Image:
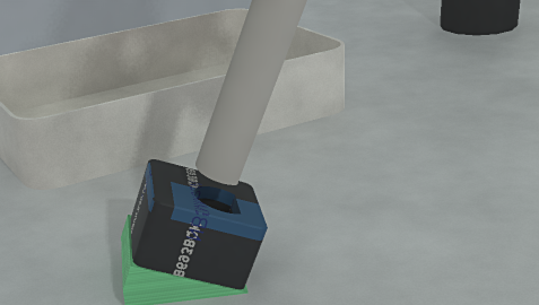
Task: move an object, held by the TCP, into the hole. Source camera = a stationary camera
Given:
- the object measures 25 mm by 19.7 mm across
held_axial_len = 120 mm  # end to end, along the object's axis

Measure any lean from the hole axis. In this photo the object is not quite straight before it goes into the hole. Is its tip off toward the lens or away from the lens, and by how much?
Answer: Away from the lens, 4°

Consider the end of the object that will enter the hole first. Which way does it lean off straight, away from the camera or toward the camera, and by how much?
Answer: Away from the camera, 4°

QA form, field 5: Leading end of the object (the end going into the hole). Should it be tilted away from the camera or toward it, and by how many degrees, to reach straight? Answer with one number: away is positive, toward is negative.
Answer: -4°

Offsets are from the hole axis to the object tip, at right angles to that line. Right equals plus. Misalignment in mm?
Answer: -5 mm
